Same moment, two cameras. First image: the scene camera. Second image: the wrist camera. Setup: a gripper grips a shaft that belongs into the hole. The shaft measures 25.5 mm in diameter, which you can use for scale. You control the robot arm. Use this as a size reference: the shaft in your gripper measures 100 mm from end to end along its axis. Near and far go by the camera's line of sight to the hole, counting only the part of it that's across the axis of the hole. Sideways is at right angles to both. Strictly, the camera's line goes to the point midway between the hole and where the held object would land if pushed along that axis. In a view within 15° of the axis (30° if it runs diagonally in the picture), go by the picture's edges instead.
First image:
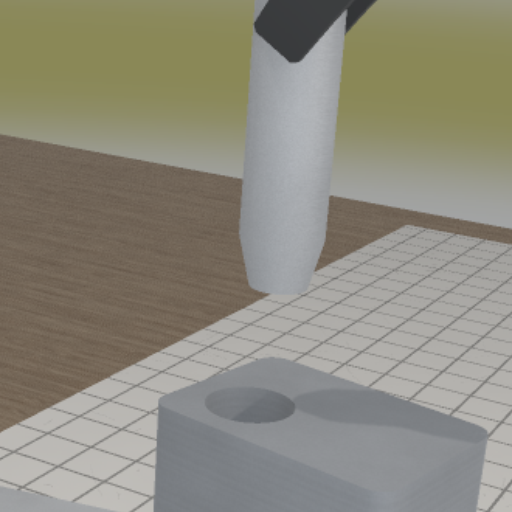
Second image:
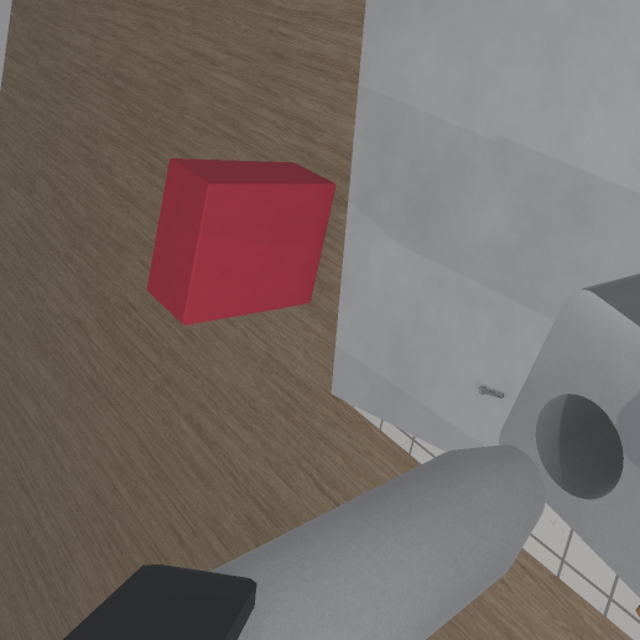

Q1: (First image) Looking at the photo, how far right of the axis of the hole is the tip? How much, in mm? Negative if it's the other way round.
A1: 5.7
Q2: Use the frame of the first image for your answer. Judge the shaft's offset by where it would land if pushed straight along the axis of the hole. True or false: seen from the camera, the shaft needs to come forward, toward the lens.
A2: True
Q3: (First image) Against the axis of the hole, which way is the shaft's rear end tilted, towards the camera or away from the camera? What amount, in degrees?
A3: 0 degrees
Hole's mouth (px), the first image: [250, 404]
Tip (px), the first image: [278, 285]
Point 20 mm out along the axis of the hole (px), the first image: [254, 343]
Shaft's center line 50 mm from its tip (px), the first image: [291, 117]
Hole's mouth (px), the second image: [577, 445]
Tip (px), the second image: [512, 485]
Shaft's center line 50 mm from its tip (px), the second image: [328, 605]
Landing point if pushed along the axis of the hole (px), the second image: [593, 432]
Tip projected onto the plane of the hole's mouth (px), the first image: [268, 400]
